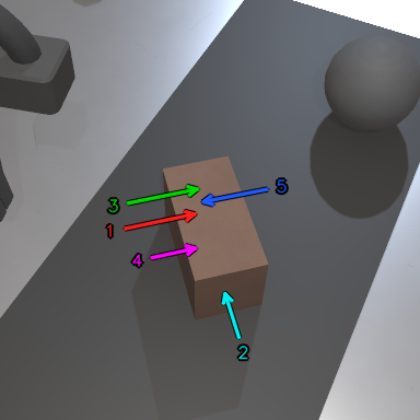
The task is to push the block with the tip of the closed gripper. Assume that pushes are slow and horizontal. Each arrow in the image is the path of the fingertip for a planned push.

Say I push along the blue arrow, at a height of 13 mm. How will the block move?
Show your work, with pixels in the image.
The push goes from (267, 189) to (203, 201).
In the image, it goes mostly left.
The center of mass is at (211, 236). Projected to the push's height, it's at (211, 245).
The push's line passes above the center of mass.
Pushing left, above the center of mass, turns it counterclockwise.
Answer: It slides, and turns counterclockwise by about 35° (seen from above).
